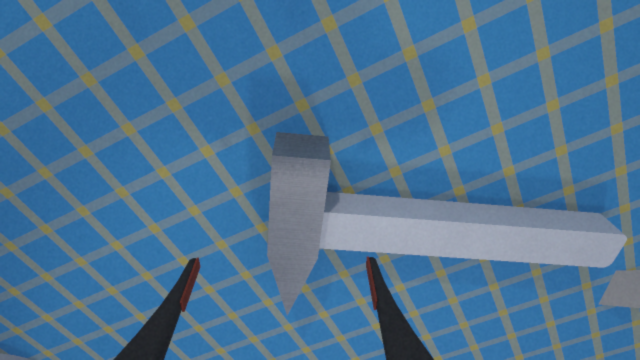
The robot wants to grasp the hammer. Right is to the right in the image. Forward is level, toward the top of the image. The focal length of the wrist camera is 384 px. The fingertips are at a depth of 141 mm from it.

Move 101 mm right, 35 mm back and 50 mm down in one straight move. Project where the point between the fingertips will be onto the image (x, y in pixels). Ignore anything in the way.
(482, 243)

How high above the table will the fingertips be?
13 mm

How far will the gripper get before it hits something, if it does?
About 104 mm
